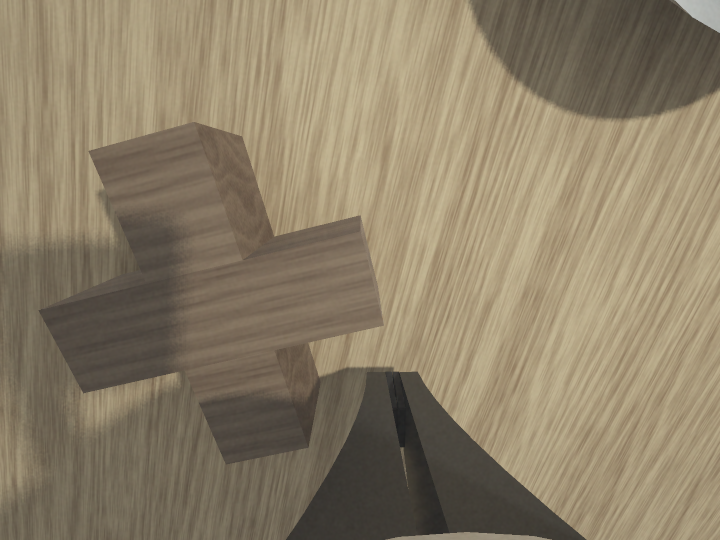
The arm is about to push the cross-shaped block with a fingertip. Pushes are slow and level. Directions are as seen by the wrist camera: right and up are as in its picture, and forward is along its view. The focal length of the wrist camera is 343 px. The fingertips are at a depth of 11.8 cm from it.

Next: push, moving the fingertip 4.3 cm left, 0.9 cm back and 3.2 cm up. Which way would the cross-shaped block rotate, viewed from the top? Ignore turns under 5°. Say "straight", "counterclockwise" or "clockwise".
straight

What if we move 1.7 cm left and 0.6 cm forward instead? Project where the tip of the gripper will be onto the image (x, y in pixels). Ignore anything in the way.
(343, 382)

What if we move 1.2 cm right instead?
(427, 388)

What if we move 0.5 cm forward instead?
(390, 383)
